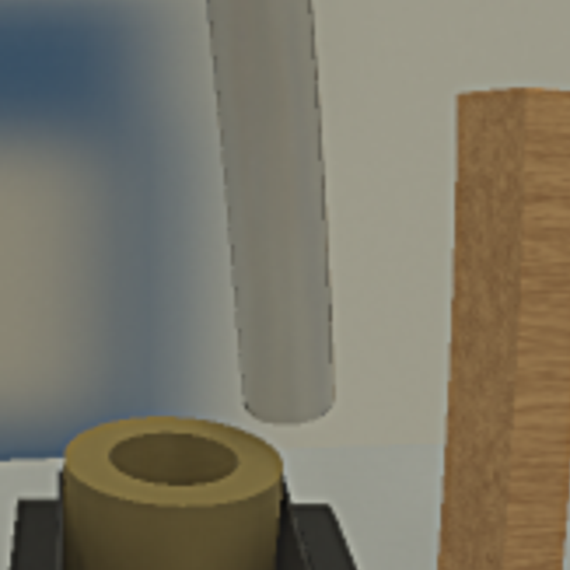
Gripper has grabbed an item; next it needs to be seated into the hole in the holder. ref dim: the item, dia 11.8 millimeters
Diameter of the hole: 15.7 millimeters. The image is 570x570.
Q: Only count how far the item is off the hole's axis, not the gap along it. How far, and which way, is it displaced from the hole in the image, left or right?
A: 13.7 mm right
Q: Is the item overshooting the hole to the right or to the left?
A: right
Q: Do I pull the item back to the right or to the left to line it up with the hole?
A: left
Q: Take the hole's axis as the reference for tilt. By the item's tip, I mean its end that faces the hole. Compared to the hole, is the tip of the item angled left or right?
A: Right.
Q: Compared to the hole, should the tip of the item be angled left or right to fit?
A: Left.
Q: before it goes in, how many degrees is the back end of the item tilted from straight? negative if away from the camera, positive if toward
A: +6°
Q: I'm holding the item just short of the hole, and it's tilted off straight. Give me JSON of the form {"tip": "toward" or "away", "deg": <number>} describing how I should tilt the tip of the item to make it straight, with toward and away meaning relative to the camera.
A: {"tip": "toward", "deg": 6}
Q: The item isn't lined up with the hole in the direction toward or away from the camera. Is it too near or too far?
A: Too far
